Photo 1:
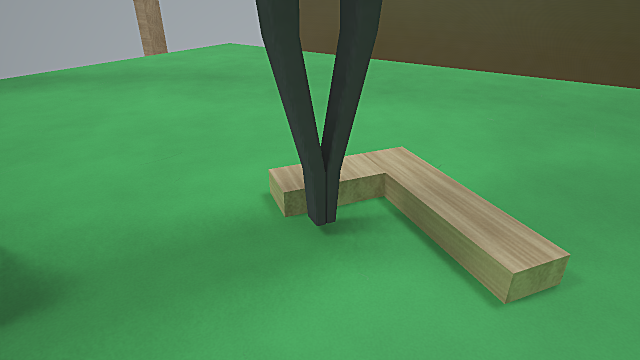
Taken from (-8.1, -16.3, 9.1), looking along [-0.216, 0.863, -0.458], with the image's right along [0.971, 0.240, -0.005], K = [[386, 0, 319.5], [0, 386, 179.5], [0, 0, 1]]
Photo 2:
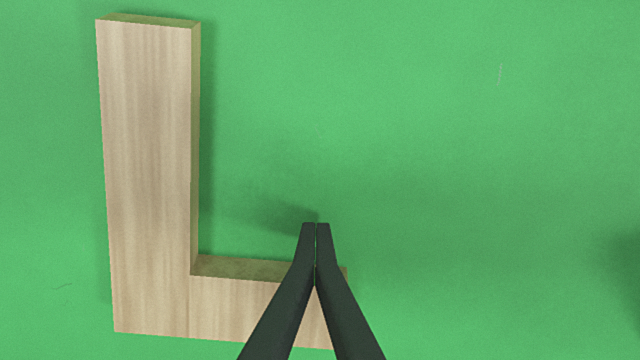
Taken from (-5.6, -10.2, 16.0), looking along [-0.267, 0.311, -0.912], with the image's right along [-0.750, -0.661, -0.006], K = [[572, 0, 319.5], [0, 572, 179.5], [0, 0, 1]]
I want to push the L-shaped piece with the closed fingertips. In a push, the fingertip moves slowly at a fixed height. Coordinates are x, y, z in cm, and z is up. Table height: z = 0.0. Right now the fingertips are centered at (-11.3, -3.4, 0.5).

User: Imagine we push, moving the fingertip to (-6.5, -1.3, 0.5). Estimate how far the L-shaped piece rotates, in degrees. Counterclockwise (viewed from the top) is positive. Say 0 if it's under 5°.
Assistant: 8

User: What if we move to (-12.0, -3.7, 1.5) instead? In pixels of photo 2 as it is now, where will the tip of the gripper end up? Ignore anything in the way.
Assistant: (340, 260)
